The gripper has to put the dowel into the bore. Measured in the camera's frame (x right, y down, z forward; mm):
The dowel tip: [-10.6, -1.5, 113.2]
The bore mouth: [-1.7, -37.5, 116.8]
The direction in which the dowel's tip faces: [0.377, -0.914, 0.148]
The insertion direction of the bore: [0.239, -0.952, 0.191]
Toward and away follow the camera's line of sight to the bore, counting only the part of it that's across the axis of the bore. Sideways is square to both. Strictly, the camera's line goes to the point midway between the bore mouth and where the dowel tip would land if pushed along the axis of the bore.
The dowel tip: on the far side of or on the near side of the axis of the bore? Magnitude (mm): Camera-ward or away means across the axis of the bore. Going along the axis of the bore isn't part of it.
Far side, 4 mm
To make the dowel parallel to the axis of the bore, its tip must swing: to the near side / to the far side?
Far side
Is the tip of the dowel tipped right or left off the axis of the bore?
Right
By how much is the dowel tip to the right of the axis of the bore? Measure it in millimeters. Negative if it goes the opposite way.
+1
